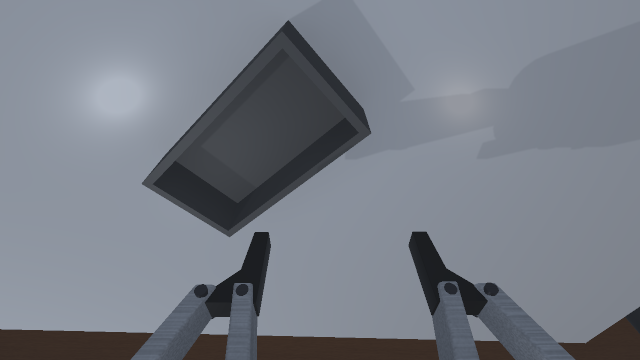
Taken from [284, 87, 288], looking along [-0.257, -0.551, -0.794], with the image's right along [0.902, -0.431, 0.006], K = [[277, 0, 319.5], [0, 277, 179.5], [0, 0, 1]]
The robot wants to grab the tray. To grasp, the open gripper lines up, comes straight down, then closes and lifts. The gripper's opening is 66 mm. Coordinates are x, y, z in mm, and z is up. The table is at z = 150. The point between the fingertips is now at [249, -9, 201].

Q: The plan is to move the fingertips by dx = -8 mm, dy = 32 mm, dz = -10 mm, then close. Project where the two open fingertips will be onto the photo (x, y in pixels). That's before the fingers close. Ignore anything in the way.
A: [220, 184] and [368, 183]

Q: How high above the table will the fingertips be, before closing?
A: 41 mm

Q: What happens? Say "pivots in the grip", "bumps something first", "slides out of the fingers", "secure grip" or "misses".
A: misses
